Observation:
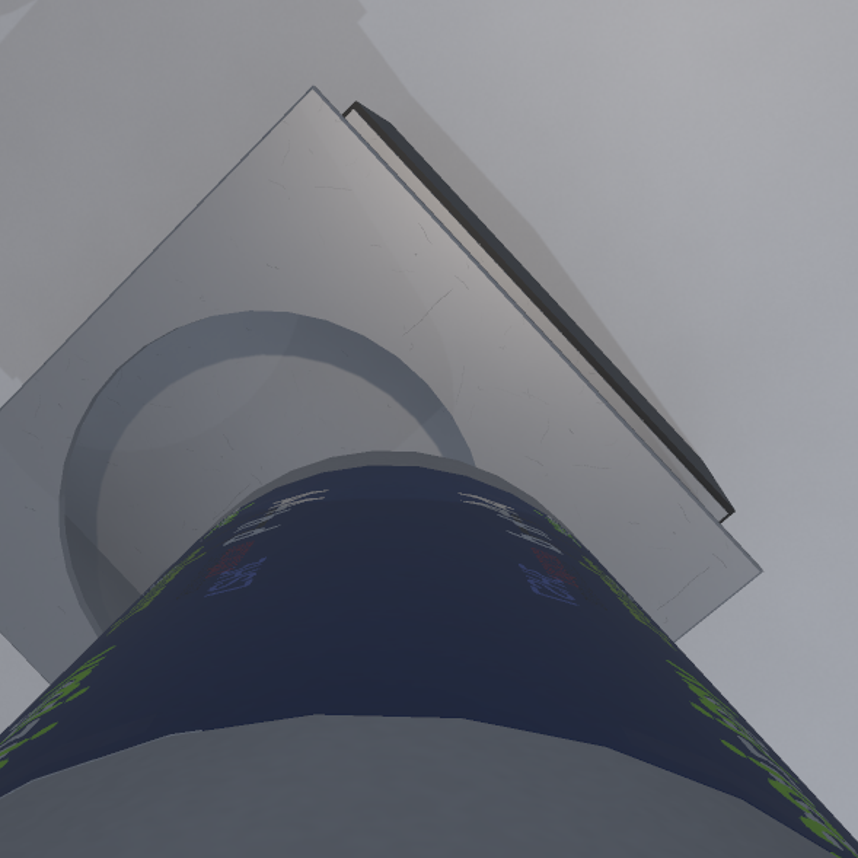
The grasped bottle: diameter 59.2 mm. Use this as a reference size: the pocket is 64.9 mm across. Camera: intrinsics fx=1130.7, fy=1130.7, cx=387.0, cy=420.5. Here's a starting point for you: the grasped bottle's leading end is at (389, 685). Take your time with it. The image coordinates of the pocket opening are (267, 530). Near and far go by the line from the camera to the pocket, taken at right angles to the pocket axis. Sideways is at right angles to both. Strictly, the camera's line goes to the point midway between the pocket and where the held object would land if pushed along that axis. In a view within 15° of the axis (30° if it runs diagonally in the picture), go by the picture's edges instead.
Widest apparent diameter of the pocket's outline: 439 px
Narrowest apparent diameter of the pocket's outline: 413 px
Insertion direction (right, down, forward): [0.14, -0.17, 0.98]
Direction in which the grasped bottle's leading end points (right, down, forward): [0.01, -0.07, 1.00]
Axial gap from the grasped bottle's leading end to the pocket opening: 26 mm
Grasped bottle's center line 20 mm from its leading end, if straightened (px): (363, 759)
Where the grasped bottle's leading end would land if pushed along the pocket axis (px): (413, 616)

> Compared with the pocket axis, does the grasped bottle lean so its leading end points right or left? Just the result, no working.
Left

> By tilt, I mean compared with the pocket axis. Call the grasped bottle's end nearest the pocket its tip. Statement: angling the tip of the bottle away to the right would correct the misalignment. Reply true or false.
true

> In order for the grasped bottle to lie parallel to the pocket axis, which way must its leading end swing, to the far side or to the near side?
Near side

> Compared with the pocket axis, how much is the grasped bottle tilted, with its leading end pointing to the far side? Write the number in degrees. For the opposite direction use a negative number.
+9

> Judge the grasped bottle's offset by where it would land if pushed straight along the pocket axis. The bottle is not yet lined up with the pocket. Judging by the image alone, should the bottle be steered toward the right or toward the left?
Toward the left
